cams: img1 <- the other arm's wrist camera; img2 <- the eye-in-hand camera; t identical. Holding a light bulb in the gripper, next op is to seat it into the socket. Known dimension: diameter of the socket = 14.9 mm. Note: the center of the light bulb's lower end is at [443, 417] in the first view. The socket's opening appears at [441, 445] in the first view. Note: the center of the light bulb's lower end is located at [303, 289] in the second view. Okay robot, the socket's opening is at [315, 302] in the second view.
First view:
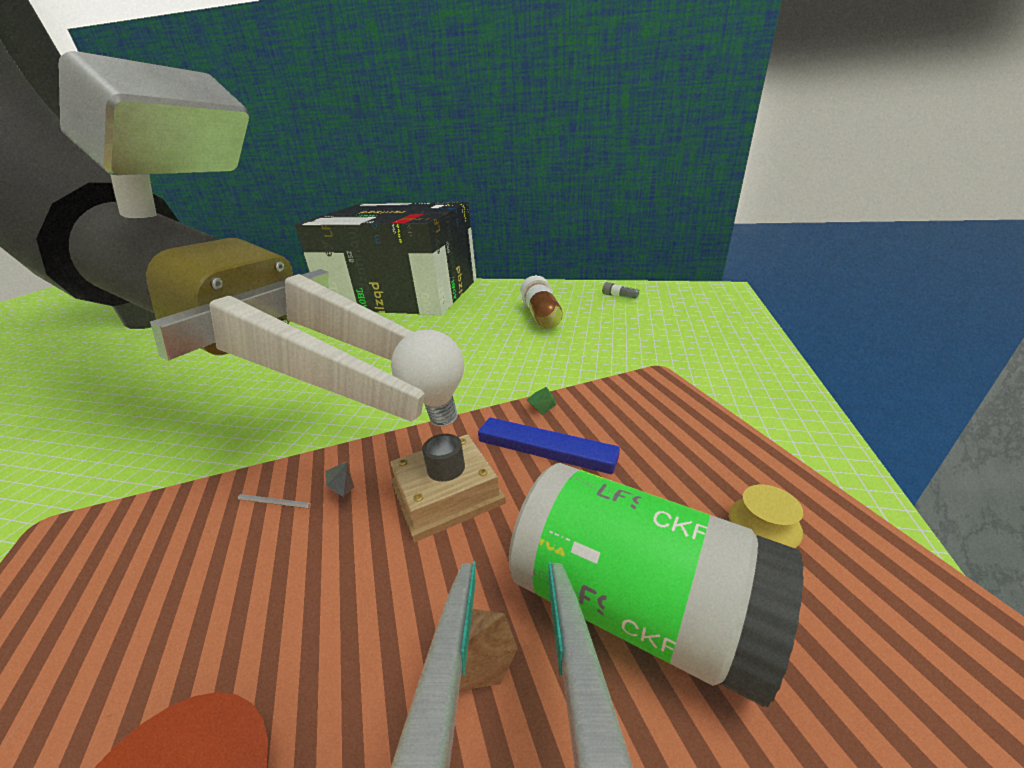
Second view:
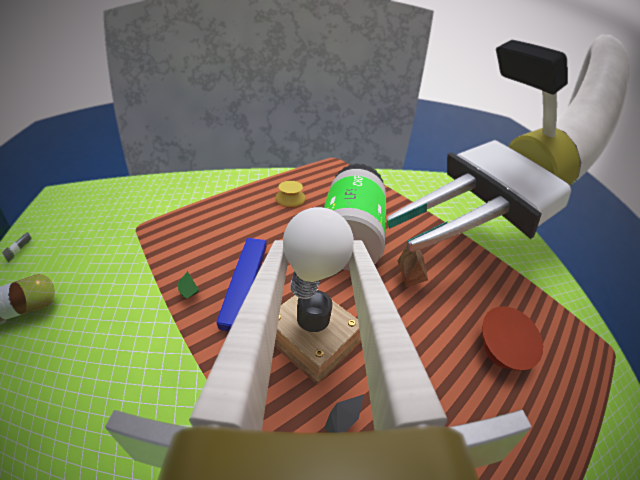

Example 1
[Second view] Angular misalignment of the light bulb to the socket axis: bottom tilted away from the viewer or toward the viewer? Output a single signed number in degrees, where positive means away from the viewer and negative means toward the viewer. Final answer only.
-1
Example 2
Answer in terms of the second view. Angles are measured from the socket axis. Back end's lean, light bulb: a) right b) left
a
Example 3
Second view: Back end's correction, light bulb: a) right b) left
b
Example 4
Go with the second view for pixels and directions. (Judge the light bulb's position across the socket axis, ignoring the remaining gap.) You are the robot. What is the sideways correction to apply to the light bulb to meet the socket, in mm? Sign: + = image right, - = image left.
+7.0 mm
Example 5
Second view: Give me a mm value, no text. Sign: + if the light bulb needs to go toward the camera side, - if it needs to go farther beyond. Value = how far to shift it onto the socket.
-0.9
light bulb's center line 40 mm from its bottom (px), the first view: [423, 351]
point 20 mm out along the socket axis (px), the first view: [435, 411]
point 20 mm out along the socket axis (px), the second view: [317, 278]
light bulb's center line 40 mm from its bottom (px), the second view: [322, 229]
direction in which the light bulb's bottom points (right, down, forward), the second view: [-0.24, 0.74, 0.62]
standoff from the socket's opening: 12.0 mm
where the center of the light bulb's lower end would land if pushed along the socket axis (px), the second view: [302, 303]
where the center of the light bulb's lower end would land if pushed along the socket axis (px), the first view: [447, 436]
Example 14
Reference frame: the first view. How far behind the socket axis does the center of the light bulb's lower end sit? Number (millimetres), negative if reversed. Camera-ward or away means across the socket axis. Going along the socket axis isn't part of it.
6.1
